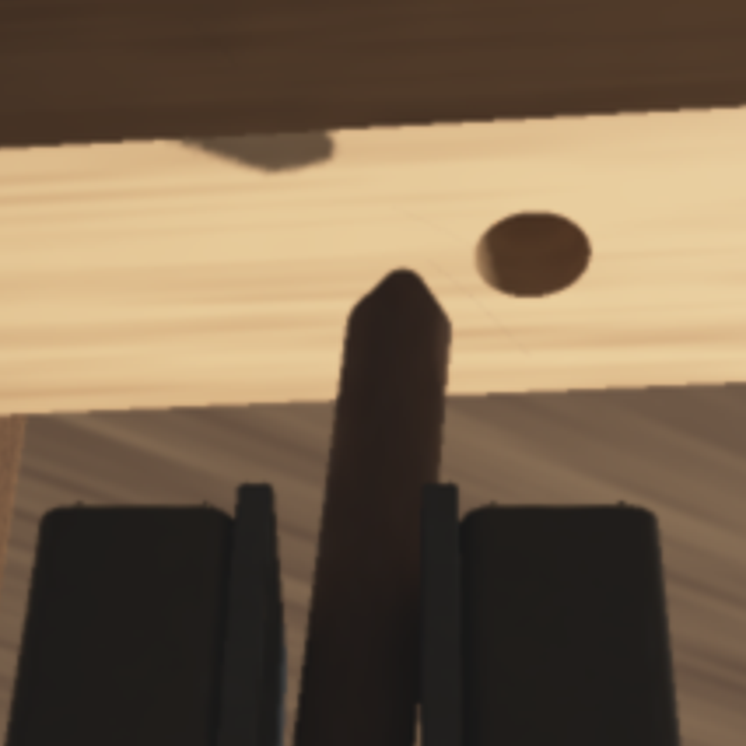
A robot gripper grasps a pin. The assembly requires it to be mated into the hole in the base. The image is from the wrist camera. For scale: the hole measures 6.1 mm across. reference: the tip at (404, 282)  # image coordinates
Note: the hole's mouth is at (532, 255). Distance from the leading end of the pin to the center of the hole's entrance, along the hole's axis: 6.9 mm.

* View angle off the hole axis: 44 degrees
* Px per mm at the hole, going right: 19.3
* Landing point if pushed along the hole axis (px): (404, 184)
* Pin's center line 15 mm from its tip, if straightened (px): (402, 527)
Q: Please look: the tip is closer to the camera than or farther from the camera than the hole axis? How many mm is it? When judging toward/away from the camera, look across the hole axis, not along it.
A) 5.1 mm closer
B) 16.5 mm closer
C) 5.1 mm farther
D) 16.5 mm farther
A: A
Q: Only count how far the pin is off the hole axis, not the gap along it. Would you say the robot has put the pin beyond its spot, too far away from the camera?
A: No
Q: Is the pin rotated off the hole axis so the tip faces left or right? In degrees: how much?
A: 4 degrees right
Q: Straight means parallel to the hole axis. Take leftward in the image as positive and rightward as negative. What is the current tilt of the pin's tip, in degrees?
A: -4°
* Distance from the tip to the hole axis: 8.2 mm
